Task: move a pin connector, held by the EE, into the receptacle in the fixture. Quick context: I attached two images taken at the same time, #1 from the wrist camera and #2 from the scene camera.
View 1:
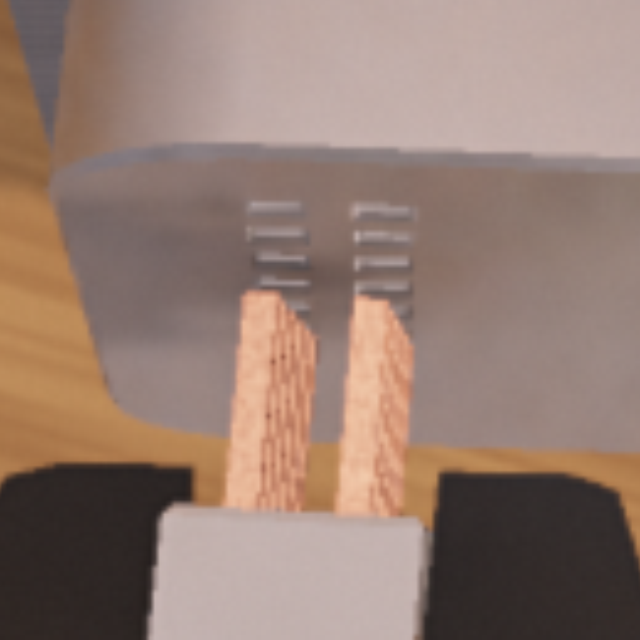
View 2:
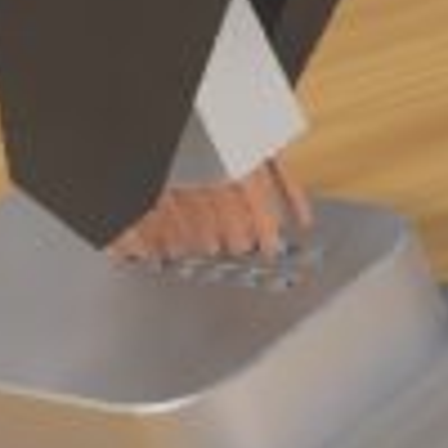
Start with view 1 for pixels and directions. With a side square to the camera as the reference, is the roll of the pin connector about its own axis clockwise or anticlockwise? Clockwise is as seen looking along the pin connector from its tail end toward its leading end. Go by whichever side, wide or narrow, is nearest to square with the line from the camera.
anticlockwise

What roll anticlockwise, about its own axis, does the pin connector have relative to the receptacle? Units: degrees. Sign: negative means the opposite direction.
2.5

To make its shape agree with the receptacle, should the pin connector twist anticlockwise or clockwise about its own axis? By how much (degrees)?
clockwise, 2.5 degrees

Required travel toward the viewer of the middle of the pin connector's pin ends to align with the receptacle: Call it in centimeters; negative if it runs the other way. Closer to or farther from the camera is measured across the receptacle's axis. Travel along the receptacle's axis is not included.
-0.01

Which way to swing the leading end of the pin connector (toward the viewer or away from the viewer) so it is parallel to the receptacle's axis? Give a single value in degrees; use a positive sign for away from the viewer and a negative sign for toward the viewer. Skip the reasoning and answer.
8.0

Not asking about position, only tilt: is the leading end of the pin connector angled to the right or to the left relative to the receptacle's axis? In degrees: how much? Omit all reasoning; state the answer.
right, 1.0 degrees

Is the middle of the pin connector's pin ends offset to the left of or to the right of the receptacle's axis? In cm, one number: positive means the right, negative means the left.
0.02

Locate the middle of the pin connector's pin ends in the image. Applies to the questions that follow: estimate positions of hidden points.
(335, 320)

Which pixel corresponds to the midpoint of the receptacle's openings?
(333, 276)

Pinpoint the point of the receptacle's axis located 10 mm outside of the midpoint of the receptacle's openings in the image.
(310, 594)

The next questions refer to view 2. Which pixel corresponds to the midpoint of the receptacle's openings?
(220, 257)

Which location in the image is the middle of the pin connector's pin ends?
(212, 241)

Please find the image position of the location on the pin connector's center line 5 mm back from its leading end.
(183, 180)

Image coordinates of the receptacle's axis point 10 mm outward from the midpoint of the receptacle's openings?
(171, 138)

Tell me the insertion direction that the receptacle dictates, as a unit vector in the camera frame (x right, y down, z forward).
[0.36, 0.87, 0.33]

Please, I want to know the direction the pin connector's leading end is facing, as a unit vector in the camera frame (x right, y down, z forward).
[0.42, 0.88, 0.21]

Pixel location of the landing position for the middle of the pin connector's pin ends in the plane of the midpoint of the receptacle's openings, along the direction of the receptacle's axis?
(219, 259)

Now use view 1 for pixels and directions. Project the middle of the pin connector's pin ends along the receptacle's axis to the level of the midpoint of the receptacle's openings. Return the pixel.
(338, 275)
